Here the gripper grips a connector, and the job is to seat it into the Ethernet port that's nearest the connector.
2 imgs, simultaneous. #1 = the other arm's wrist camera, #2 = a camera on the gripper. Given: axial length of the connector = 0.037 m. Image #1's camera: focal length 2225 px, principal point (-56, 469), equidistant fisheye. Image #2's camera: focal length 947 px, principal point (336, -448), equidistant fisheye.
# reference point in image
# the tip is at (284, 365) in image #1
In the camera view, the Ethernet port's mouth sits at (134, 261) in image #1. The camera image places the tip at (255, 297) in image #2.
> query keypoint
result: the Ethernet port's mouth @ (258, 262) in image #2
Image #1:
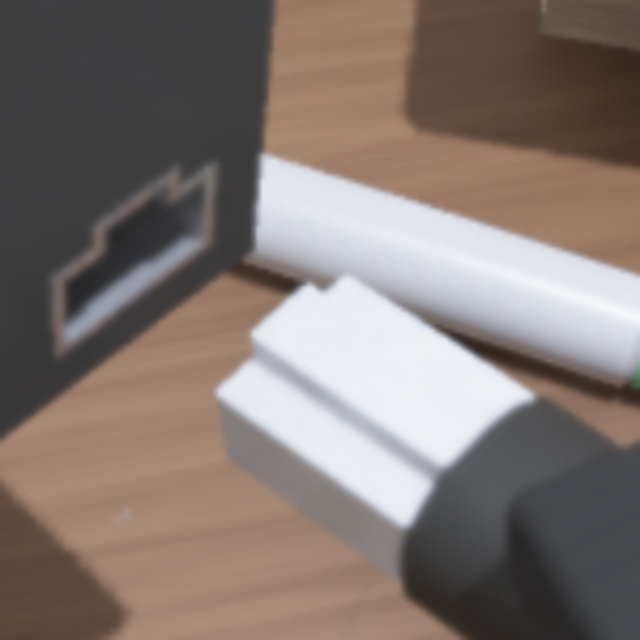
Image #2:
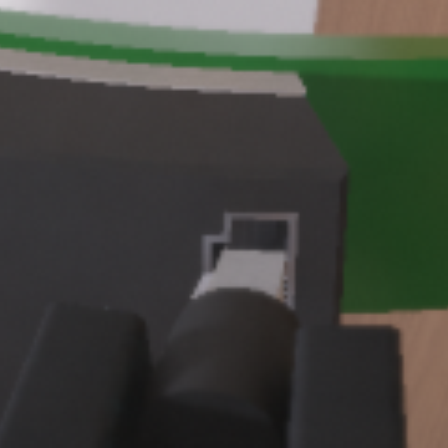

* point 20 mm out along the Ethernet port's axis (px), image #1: (359, 464)
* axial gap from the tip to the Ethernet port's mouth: 13 mm
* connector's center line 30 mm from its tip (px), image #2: (220, 420)
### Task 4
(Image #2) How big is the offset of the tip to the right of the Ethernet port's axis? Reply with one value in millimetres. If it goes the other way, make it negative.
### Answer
-1
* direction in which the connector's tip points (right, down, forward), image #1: [-0.66, -0.52, 0.55]
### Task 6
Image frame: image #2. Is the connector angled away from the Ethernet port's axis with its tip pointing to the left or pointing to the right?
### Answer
right
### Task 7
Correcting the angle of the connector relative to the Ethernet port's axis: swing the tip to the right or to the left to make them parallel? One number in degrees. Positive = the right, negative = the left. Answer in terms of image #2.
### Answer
-8.9
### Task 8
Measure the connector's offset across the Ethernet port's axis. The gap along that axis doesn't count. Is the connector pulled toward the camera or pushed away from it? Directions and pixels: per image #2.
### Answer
pulled
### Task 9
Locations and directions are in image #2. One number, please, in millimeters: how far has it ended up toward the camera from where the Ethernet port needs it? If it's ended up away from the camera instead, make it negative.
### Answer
+1 mm
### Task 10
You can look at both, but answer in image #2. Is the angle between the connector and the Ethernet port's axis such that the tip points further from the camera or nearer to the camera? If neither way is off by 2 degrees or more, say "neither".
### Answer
further
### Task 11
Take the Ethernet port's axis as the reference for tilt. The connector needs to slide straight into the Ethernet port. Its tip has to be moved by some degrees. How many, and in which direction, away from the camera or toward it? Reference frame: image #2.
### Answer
5.0 degrees, toward the camera.
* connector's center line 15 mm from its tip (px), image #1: (473, 495)
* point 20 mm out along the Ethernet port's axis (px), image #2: (275, 332)
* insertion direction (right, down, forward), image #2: [-0.15, 0.34, 0.93]
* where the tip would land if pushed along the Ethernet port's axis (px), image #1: (144, 240)
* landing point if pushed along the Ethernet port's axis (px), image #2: (247, 256)
